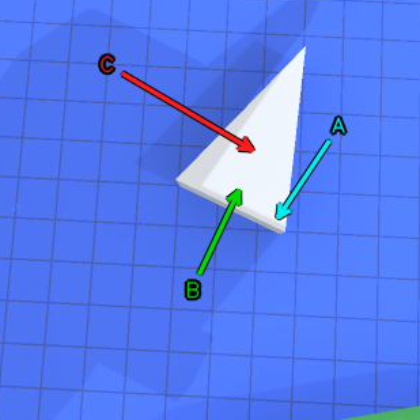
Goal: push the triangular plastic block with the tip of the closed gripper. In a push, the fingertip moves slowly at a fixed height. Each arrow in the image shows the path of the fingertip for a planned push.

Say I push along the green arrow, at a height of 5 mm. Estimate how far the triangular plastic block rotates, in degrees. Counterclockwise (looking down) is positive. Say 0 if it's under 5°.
0
